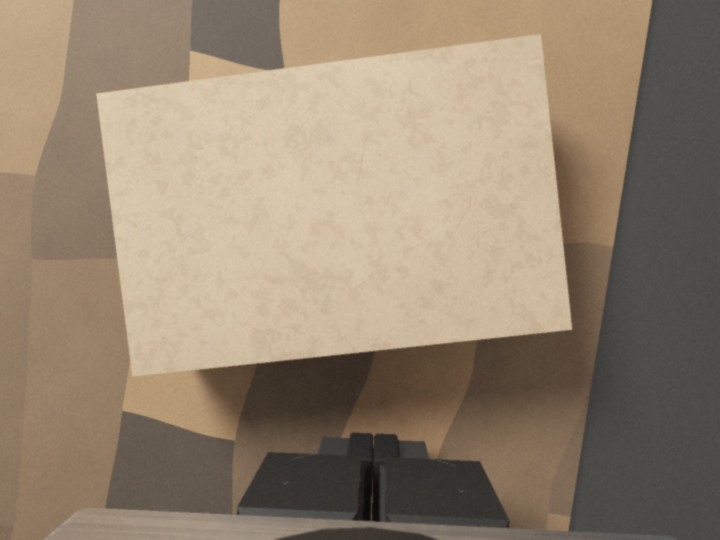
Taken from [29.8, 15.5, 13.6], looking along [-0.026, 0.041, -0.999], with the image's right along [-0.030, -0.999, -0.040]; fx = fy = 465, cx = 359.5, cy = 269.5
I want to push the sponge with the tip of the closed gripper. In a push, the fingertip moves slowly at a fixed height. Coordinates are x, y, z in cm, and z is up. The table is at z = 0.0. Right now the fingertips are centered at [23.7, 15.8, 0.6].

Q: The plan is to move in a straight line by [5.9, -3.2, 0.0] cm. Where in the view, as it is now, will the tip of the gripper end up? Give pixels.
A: [481, 260]

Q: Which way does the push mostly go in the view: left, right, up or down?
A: up

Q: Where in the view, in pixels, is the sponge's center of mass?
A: [336, 215]

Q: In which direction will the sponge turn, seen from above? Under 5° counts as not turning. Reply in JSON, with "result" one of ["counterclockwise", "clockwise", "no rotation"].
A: {"result": "counterclockwise"}

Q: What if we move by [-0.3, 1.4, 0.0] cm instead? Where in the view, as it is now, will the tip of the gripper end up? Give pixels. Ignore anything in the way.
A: [323, 482]

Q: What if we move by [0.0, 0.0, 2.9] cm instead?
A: [371, 531]
